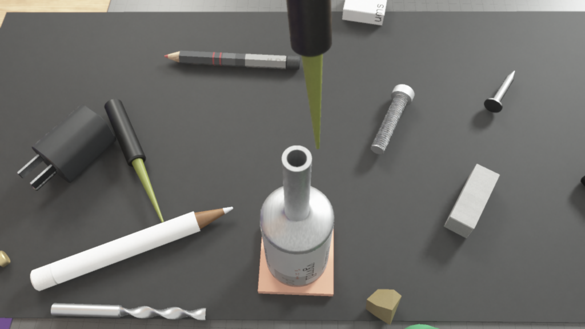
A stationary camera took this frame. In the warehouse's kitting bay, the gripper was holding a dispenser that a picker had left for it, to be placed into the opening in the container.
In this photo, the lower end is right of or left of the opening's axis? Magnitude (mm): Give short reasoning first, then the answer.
Lower end at [317, 147], opening at [296, 158]
Gap along the axis ≈ 10.4 mm
Pushed straight in, it lands at [316, 161]
Its miss has a component of 20.1 px right
Scale that way ≈ 2.44 px/mm
Offset = 20.1 / 2.44 = 8.2 mm
So: right, 8.2 mm
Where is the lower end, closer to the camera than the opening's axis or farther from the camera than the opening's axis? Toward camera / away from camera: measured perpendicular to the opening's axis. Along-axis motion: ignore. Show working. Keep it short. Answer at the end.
Lower end at [317, 147], opening at [296, 158]
Gap along the axis ≈ 10.4 mm
Pushed straight in, it lands at [316, 161]
Its miss has a component of 2.3 px closer to the camera
Scale that way ≈ 2.11 px/mm
Offset = 2.3 / 2.11 = 1.1 mm
So: closer
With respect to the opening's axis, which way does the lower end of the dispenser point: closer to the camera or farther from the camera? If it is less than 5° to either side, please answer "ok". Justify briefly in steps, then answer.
Lower end at [317, 147]
50 mm back along its center line: [311, 45]
If it were straight, that would be at [323, 61]
The difference has a component of 17.1 px farther from the camera
At about 2.47 px/mm, that's 17.1 / 2.47 = 6.9 mm
Its top leans asin(6.9 / 50) = 8° that way, so its lower end points closer to the camera
So: closer
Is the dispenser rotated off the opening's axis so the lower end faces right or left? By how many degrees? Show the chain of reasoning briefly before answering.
Lower end at [317, 147]
50 mm back along its center line: [311, 45]
If it were straight, that would be at [323, 61]
The difference has a component of 12.4 px left
At about 3.25 px/mm, that's 12.4 / 3.25 = 3.8 mm
Its top leans asin(3.8 / 50) = 4° that way, so its lower end points right
So: right, 4°
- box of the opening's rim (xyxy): [286, 149, 307, 167]
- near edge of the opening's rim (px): [296, 167]
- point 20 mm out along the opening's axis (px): [296, 131]
